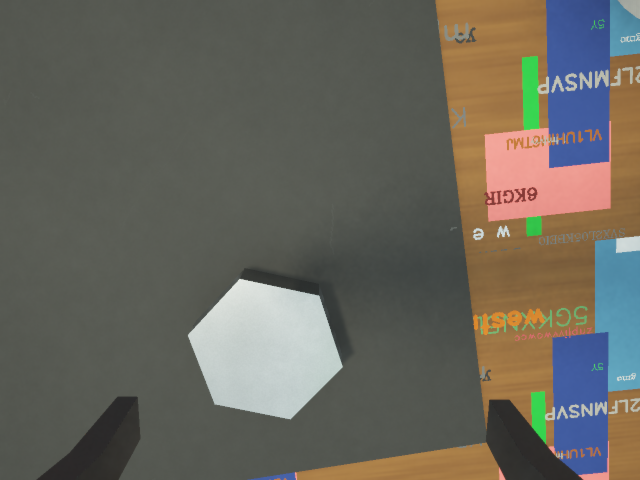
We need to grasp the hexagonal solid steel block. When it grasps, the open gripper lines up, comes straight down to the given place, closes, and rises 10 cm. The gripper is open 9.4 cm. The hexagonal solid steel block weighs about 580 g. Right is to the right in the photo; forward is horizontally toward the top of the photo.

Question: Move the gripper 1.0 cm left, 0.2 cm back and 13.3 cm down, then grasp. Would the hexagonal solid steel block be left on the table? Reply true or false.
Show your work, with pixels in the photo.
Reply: Open fingertips: [200, 280] and [388, 281]
Their height above the table: 0.6 cm
Way in: clear.
The fingers overlap it by 1.3 cm from their tips.
They meet a corner or a slope.
That's too steep for friction to hold.
Answer: true

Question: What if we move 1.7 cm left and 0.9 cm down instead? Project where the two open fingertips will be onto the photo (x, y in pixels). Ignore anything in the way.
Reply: [90, 402] and [420, 404]

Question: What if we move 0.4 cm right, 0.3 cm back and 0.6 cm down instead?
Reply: [160, 417] and [495, 419]
